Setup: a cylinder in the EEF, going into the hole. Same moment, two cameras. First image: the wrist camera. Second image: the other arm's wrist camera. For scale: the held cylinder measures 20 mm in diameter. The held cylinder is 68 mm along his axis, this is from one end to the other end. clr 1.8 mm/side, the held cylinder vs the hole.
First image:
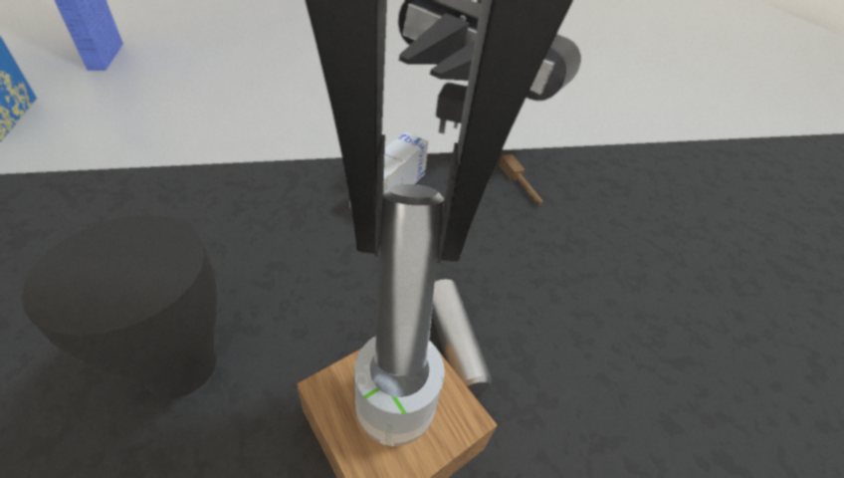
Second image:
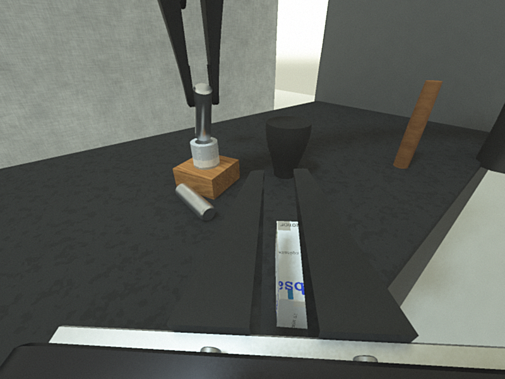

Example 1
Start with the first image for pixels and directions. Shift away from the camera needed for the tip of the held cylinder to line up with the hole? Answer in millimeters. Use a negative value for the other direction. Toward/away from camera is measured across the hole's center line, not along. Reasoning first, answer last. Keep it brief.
The first image: lower end at (400, 362), hole at (399, 368)
The second image: lower end at (203, 136), hole at (203, 141)
Let g be the gap along the axis, d the offset away from the first image's camera, and s the offset to the right in the first image
s ≈ 0.0 mm
In the first image it looks 2.3 mm out along the axis: 0.47 g + 0.88 d = 2.3
In the second image it looks 5.4 mm out along the axis: 0.94 g - 0.33 d - 0.05 s = 5.4
Solving: g = 5.6 mm, d = -0.4 mm
So: 0.4
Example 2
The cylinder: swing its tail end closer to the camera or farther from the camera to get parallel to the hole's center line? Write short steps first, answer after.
If it were straight, the cylinder would be seen about 29° from end-on
It's seen about 52° from end-on
Its tail end leans 52 - 29 = 23° farther from the camera, so its lower end points closer to the camera
So: closer
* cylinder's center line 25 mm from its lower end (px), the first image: (404, 305)
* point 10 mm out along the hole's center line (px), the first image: (401, 355)
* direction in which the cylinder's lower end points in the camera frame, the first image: [-0.08, 0.93, 0.37]
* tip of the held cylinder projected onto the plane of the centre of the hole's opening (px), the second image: (203, 141)
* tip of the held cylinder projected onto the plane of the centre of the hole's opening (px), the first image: (399, 369)
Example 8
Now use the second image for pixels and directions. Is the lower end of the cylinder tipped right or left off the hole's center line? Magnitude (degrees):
5° left
